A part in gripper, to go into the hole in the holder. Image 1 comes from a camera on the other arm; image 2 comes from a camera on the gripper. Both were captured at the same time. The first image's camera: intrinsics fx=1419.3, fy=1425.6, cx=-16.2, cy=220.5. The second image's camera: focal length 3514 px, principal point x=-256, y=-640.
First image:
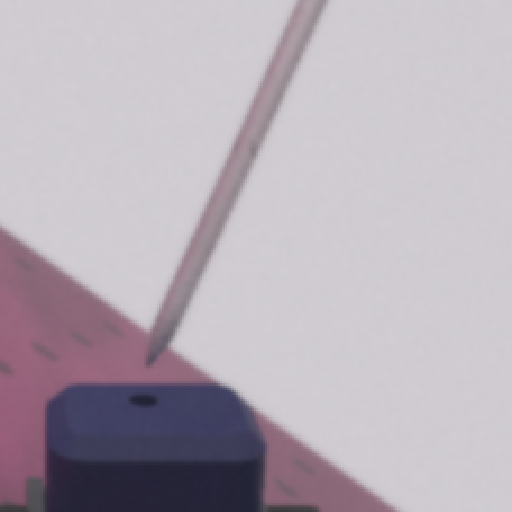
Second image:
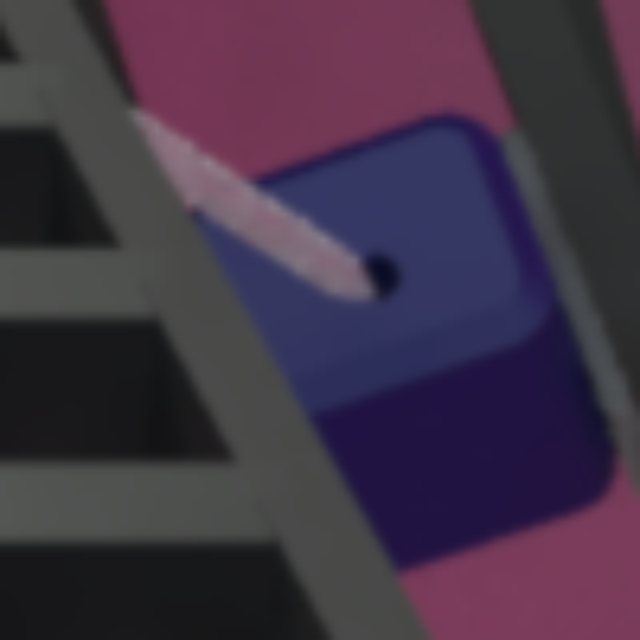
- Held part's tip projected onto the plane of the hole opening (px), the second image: x=381, y=313
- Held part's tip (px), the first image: x=147, y=367

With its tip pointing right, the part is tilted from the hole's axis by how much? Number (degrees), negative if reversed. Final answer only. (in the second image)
+19
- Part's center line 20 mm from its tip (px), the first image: x=239, y=162
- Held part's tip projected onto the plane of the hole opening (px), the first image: x=146, y=391

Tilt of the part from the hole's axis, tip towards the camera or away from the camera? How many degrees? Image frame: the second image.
8 deg towards

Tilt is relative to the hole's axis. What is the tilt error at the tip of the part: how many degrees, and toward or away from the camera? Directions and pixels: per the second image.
8° toward the camera
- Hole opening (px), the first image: x=143, y=400
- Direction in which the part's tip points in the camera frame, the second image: [0.62, 0.50, 0.60]
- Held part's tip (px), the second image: x=373, y=295
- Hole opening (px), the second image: x=377, y=277
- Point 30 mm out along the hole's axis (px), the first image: x=156, y=52

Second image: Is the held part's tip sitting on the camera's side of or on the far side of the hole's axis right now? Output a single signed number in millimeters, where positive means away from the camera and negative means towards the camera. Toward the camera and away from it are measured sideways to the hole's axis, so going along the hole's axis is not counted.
-1.8
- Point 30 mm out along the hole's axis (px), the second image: x=254, y=13
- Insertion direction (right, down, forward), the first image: [0.00, 0.95, 0.31]

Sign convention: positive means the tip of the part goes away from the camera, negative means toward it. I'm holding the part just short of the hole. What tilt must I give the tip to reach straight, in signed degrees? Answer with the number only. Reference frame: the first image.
-3

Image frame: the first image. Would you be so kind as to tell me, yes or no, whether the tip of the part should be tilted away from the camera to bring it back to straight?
No
